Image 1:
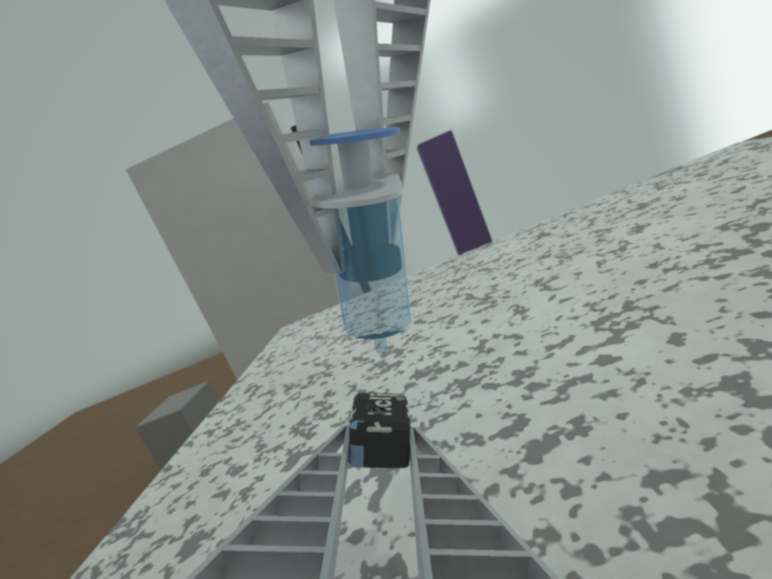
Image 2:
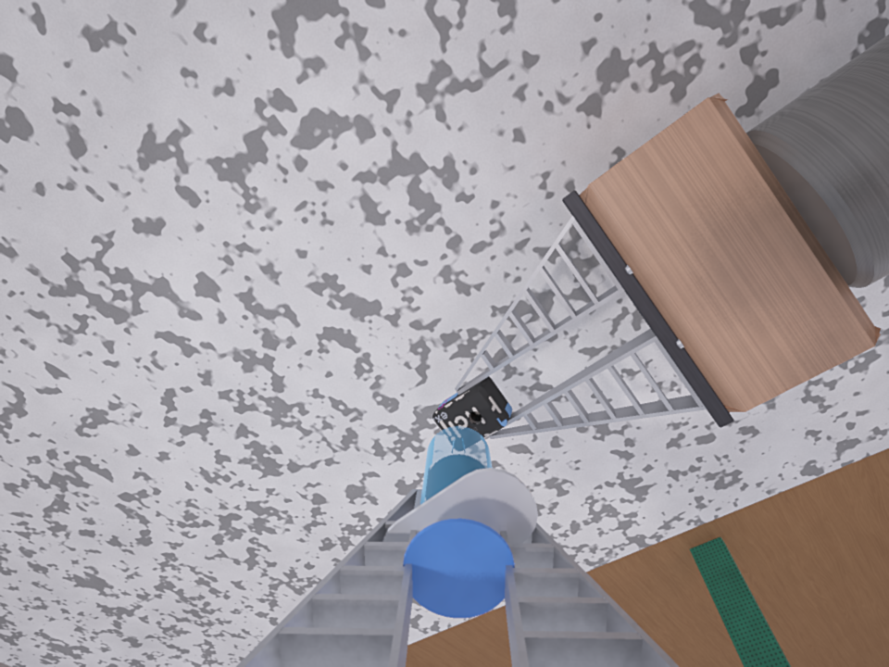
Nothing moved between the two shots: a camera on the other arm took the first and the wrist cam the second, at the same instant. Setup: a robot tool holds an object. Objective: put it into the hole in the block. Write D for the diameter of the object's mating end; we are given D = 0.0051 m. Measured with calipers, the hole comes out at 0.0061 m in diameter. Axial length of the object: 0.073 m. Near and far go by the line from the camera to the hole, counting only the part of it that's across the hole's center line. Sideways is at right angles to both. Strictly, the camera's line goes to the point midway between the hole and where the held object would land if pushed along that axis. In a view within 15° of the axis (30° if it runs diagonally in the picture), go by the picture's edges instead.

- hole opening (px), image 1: [379, 411]
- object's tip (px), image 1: [381, 351]
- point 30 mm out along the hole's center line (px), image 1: [381, 330]
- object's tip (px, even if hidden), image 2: [458, 441]
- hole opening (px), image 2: [475, 417]
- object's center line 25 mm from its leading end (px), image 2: [458, 474]
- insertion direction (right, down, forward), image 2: [0.29, -0.26, 0.92]
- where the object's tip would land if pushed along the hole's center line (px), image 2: [471, 419]
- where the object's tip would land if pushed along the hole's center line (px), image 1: [380, 409]

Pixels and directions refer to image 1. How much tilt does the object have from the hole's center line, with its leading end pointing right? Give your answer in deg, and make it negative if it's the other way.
+8

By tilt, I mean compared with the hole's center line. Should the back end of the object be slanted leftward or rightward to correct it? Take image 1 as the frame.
It should be slanted rightward.

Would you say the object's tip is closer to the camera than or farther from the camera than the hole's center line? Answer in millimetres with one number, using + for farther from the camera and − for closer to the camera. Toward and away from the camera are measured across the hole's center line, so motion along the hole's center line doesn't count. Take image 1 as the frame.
+1.8

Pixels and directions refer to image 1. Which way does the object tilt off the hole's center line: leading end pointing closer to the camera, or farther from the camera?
farther
